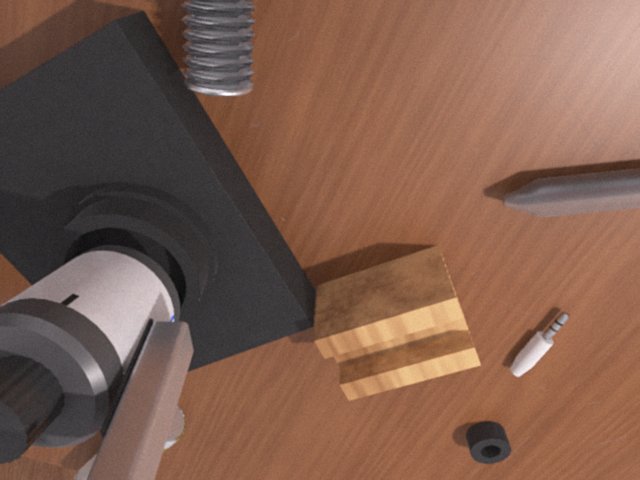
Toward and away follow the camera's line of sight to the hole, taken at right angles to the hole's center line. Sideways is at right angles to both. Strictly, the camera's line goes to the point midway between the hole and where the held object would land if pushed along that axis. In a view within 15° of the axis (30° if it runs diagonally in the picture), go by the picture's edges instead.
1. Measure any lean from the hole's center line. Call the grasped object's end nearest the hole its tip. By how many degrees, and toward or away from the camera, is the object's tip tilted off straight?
5.5 degrees, away from the camera.
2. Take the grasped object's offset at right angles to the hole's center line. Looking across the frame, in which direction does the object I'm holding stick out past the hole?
To the right.
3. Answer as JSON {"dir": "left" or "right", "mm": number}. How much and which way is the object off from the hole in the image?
{"dir": "right", "mm": 2.7}
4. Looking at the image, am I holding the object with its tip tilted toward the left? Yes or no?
No
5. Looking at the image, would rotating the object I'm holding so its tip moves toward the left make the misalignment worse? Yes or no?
No
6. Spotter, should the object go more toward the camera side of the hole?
Yes
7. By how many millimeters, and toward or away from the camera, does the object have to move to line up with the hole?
3.0 mm toward the camera.
